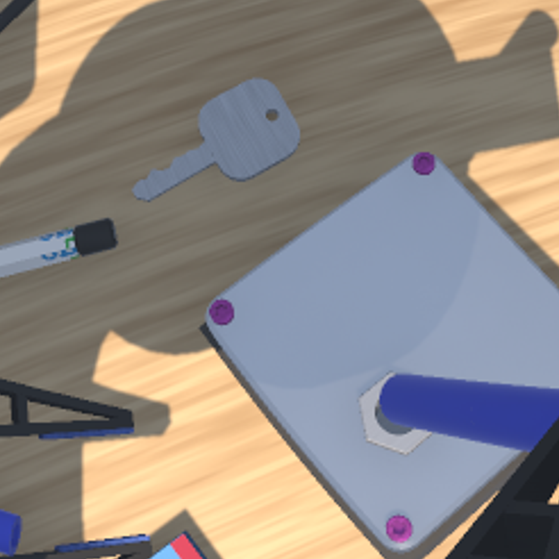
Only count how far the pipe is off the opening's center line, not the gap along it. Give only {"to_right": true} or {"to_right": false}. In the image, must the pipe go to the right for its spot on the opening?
{"to_right": false}

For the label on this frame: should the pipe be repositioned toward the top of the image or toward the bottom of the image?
Top

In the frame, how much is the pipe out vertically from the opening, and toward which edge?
3.9 mm, toward the bottom edge

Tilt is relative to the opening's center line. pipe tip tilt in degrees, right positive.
-29

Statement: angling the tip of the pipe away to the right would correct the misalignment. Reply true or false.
true

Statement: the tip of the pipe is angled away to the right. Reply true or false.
false

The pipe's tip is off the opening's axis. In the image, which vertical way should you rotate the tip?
Down
